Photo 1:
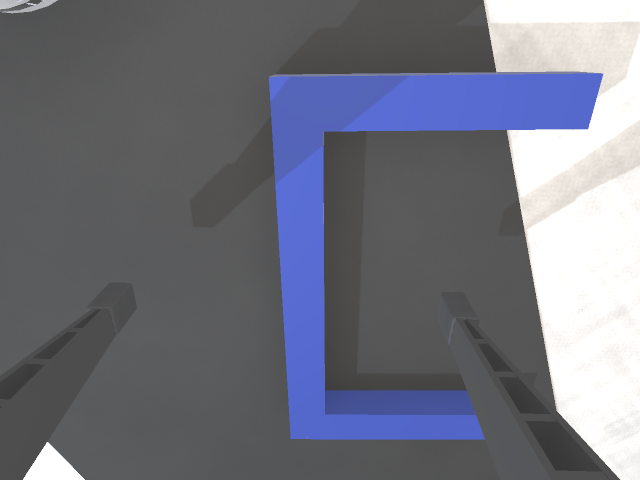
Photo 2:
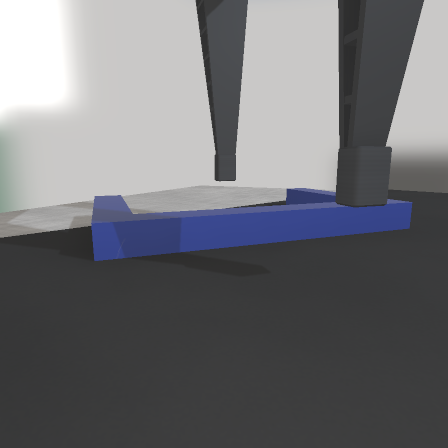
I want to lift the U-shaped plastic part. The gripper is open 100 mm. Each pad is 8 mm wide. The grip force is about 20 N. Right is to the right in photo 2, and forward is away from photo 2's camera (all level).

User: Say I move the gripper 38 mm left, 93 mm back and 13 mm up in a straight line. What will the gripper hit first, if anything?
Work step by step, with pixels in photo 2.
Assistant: Path of the gripper's tip: (267, 188) to (61, 147)
Height above the table: 23 mm to 35 mm
Nothing is in the way.
Answer: Nothing
